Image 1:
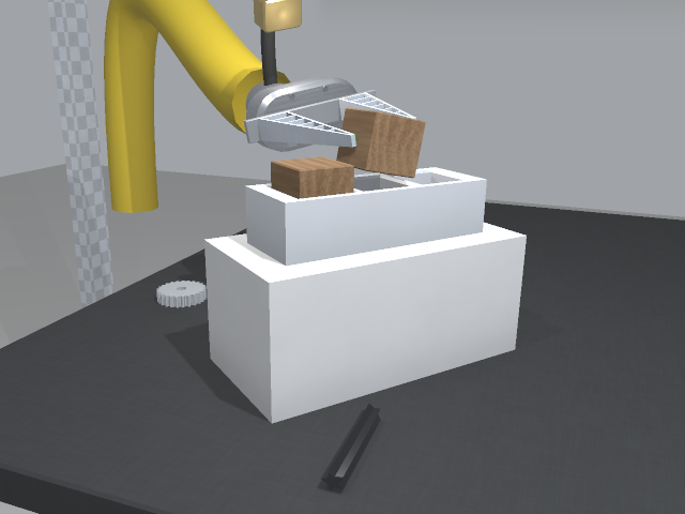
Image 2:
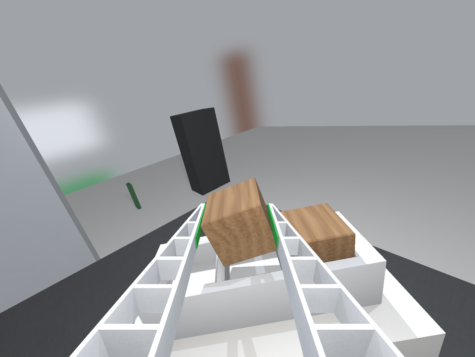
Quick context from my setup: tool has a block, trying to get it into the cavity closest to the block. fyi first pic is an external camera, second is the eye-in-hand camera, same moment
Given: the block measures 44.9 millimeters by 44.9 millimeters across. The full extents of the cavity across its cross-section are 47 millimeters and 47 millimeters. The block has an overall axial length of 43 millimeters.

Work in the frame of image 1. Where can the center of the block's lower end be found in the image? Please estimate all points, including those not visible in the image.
(374,170)
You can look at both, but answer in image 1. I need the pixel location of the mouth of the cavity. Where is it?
(372,182)
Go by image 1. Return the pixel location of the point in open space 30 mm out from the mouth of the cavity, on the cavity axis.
(373,143)
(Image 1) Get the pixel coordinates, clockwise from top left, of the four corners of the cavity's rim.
(331,180), (380,175), (415,184), (364,190)
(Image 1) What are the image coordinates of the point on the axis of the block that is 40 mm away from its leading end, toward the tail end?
(384,118)
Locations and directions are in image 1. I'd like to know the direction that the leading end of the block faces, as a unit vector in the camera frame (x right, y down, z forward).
[-0.18, 0.97, 0.19]
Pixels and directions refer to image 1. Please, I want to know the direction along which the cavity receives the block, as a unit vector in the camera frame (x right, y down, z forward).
[-0.01, 0.95, 0.30]
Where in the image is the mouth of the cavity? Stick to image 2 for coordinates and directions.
(250,250)
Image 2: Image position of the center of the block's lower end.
(249,239)
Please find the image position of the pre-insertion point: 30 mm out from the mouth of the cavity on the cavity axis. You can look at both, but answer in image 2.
(245,222)
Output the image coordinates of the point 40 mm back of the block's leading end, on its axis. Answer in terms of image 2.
(231,201)
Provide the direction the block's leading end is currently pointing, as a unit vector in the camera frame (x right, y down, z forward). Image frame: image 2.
[0.37, 0.85, 0.37]
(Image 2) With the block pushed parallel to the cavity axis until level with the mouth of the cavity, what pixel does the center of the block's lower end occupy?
(251,248)
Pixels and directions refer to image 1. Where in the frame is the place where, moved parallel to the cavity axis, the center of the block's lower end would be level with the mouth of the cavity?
(374,183)
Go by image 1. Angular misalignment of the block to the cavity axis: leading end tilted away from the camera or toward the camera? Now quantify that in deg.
toward, 7°
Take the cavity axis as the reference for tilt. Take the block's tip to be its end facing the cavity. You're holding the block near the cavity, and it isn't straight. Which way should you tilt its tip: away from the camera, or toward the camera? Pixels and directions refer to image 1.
away
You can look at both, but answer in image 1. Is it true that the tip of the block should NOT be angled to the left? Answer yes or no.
yes
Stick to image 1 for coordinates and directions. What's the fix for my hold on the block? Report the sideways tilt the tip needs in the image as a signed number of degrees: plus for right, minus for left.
9°
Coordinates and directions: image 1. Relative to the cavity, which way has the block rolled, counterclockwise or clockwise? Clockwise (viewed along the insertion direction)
clockwise
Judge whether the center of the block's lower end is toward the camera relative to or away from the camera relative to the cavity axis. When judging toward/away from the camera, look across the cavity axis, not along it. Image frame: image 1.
toward
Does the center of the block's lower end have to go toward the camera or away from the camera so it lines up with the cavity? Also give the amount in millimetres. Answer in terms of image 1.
away, 3.3 mm
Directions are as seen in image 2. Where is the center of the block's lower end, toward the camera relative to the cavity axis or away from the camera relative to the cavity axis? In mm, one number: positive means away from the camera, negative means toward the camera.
3.3
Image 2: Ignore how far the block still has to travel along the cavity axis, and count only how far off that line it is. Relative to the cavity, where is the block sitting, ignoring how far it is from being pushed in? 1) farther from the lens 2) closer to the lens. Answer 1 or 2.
1
